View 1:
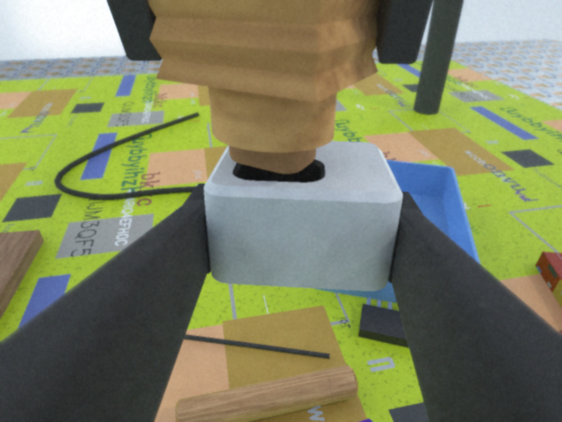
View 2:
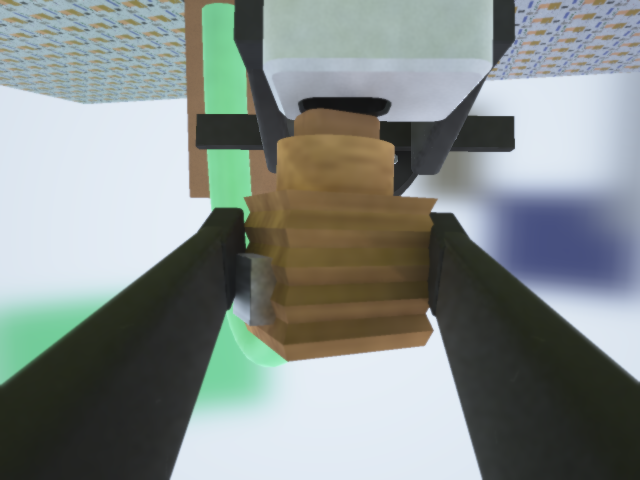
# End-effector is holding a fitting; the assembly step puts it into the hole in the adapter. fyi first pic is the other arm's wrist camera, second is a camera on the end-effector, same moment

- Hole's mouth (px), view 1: [279, 168]
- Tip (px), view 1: [272, 158]
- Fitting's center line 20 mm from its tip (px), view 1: [271, 74]
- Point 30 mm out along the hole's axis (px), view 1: [281, 38]
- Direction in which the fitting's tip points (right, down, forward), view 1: [0.00, 0.87, 0.50]
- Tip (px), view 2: [337, 118]
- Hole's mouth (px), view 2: [344, 108]
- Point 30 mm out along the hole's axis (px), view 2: [342, 227]
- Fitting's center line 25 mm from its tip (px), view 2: [334, 218]
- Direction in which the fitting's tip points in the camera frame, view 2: [0.02, -1.00, -0.03]
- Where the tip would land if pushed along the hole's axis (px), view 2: [337, 108]
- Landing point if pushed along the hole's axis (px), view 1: [272, 168]
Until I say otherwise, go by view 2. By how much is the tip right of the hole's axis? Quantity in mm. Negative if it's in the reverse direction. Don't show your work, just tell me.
-1.8
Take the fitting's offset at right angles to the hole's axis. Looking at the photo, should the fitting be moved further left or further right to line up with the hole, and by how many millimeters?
Further right, 1.8 mm
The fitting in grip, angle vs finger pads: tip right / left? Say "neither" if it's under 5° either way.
neither
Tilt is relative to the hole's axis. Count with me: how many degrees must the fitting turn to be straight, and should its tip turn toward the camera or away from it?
2.0 degrees, away from the camera.
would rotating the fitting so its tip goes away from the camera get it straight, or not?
yes
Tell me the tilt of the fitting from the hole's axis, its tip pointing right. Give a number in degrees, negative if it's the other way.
0.6
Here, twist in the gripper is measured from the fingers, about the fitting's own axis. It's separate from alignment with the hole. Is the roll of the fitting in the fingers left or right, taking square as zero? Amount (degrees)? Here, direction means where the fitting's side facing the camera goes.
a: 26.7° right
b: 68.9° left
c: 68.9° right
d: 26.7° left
a
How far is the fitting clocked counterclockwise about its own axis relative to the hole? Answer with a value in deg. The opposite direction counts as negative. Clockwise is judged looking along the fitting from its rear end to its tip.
-26.7
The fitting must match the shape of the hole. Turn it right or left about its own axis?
Left
